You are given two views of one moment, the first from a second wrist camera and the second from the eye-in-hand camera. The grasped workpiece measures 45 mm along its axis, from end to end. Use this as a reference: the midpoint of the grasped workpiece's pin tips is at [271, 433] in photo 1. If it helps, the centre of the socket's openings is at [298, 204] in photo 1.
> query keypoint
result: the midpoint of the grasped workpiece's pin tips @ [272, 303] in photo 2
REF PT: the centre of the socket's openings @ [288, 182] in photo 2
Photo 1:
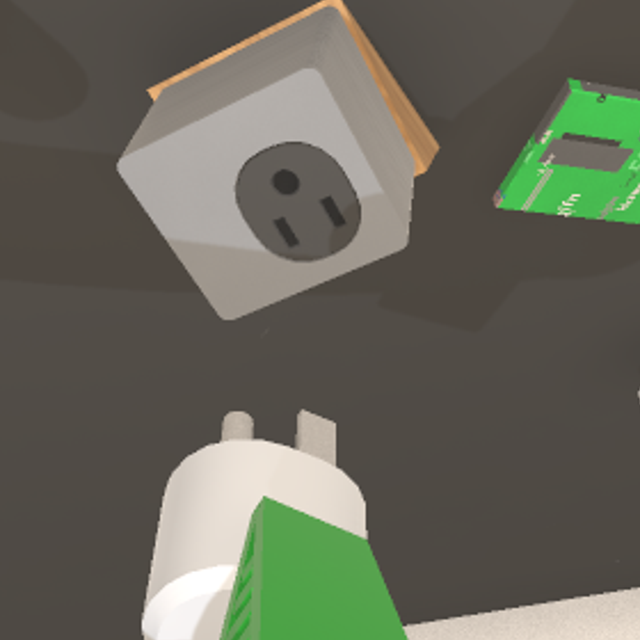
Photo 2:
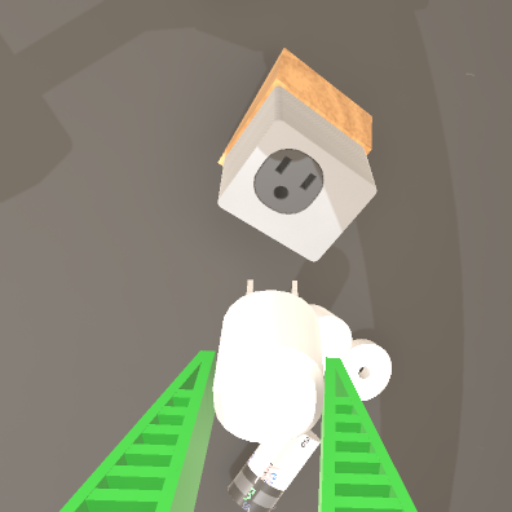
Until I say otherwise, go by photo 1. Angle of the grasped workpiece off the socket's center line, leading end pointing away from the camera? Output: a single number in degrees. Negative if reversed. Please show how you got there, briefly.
Leading end at [271, 433]
10 mm back along its center line: [268, 474]
If it were straight, that would be at [262, 472]
The difference has a component of 0.3 px further from the camera
At about 4.72 px/mm, that's 0.3 / 4.72 = 0.1 mm
Its back end leans asin(0.1 / 10) = 1° that way, so its leading end points nearer to the camera
Final answer: -1

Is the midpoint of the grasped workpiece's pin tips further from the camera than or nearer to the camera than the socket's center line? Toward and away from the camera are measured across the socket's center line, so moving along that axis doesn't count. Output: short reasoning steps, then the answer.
Photo 1: leading end at [271, 433], socket at [298, 204]
Photo 2: leading end at [272, 303], socket at [288, 182]
Let g be the gap along the axis, d the offset away from photo 1's camera, and s the offset to the right in photo 1
s ≈ 5.9 mm
In photo 1 it looks 36.5 mm out along the axis: 0.46 g + 0.89 d - 0.02 s = 36.5
In photo 2 it looks 35.3 mm out along the axis: 0.44 g - 0.15 d - 0.89 s = 35.3
Solving: g = 90.3 mm, d = -5.5 mm
Final answer: Nearer

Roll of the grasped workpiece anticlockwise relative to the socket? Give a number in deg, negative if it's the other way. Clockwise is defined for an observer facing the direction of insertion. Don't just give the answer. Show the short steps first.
Across its leading end, its midline runs from [225, 415] to [316, 450]
Matched to the socket, that would run from [244, 398] to [296, 465]
So it's rolled about 34° anticlockwise
Final answer: 34
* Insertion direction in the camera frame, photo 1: [0.03, -0.65, 0.76]
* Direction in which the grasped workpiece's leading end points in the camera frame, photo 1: [-0.07, -0.68, 0.73]
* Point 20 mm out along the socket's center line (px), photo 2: [290, 205]
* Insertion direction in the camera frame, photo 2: [-0.13, -0.62, 0.78]
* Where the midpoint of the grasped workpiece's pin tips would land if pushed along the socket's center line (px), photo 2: [272, 172]
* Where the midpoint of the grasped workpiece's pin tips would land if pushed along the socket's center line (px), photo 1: [328, 190]

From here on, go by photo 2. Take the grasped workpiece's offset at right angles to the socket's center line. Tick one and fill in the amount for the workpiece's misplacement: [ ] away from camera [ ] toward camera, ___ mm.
Toward camera, 4.6 mm
